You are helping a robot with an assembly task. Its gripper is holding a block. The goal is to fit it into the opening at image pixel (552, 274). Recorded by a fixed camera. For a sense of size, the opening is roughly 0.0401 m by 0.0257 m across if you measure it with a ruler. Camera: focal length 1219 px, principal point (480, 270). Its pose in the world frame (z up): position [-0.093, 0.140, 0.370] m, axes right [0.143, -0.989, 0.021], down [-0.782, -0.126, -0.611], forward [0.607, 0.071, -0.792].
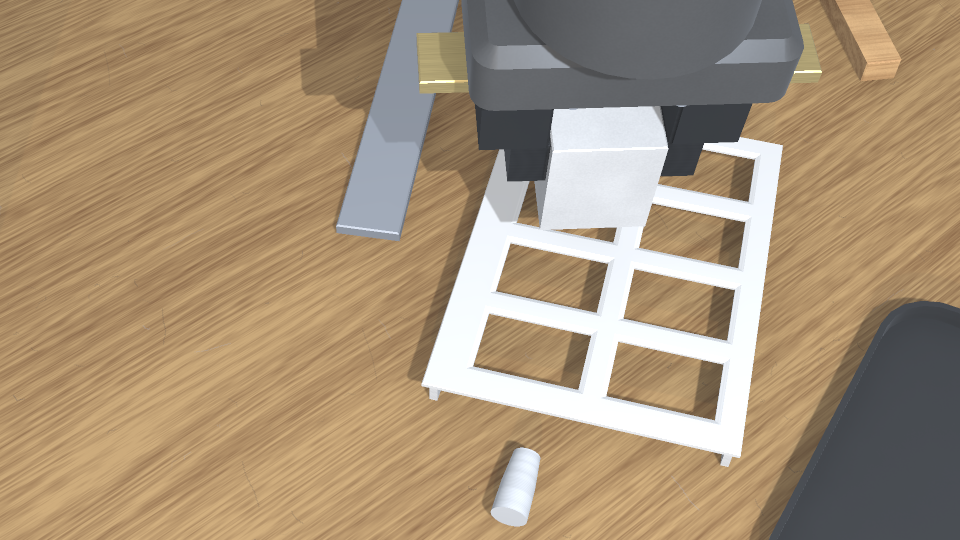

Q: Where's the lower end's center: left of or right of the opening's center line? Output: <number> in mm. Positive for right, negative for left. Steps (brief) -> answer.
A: Lower end at (588, 200), opening at (552, 274)
Gap along the axis ≈ 35.3 mm
Pushed straight in, it lands at (580, 259)
Its miss has a component of 25.4 px right
Scale that way ≈ 2.53 px/mm
Offset = 25.4 / 2.53 = 10.0 mm
=> 10.0
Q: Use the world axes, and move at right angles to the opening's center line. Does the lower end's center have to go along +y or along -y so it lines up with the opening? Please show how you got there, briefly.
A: Move right ≈ -10.0 mm, along [0.00, -1.00, 0.00]
Move farther from the camera ≈ -9.6 mm, along [1.00, 0.00, 0.00]
y: -10.0 × -1.0 + -9.6 × 0.0 = 10.0 mm
=> +y
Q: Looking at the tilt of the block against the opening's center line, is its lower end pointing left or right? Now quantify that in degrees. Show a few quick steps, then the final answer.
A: Lower end at (588, 200)
30 mm back along its center line: (598, 153)
If it were straight, that would be at (596, 145)
The difference has a component of 3.5 px right
At about 2.83 px/mm, that's 3.5 / 2.83 = 1.2 mm
Its top leans asin(1.2 / 30) = 2° that way, so its lower end points left
=> left, 2°
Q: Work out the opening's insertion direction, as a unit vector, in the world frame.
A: [0.00, 0.00, -1.00]
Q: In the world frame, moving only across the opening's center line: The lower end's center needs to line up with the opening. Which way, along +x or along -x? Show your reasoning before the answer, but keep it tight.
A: Move right ≈ -10.0 mm, along [0.00, -1.00, 0.00]
Move farther from the camera ≈ -9.6 mm, along [1.00, 0.00, 0.00]
x: -10.0 × 0.0 + -9.6 × 1.0 = -9.6 mm
=> -x
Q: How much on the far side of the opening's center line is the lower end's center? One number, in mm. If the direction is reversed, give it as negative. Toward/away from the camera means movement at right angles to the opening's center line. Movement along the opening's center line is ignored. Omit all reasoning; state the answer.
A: 9.6
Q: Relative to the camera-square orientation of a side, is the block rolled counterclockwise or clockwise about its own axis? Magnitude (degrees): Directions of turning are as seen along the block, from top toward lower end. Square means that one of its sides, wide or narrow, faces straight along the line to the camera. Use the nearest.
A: counterclockwise, 17°
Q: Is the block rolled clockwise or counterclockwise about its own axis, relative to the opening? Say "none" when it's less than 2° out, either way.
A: counterclockwise
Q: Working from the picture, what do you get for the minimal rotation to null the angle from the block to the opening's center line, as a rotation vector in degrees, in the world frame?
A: [-2, 7, 0]
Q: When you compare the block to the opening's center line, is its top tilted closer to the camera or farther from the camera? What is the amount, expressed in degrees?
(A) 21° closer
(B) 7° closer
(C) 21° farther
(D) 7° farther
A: B
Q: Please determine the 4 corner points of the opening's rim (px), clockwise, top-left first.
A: (510, 240), (608, 260), (596, 311), (495, 289)
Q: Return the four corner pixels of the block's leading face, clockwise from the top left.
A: (535, 176), (634, 173), (643, 225), (541, 229)
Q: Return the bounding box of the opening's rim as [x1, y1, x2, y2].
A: [495, 240, 608, 311]
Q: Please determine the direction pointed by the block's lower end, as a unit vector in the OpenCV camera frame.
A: [-0.04, 0.51, 0.86]
